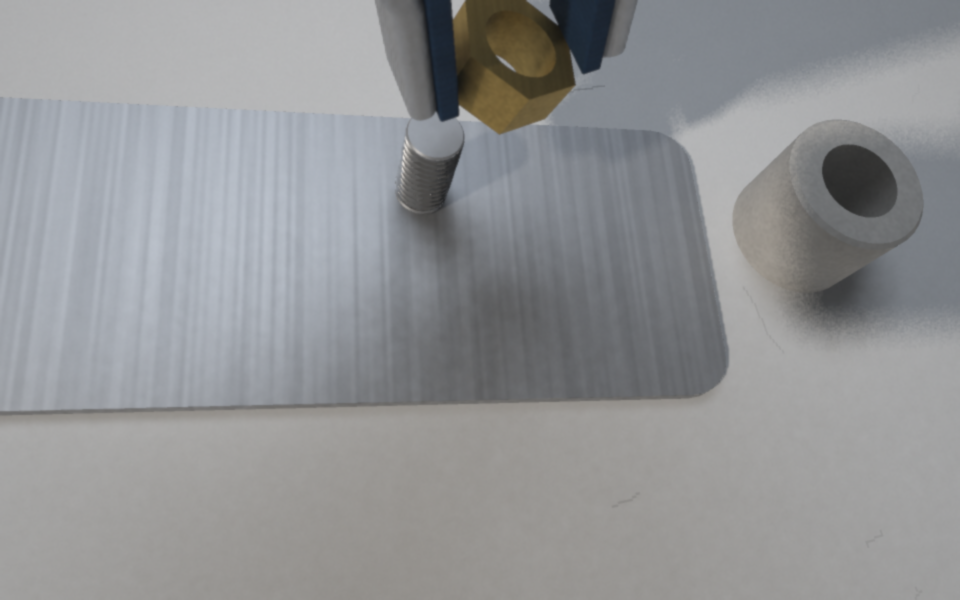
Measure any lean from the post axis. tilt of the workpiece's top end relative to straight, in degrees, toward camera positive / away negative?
-8°
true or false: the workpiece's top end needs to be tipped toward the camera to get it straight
true
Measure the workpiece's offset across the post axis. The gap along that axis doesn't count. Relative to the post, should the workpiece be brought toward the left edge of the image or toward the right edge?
It should be brought toward the left edge.
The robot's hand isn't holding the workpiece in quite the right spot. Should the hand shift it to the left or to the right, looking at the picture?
It should shift it to the left.
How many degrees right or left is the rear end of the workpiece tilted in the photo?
14° right.
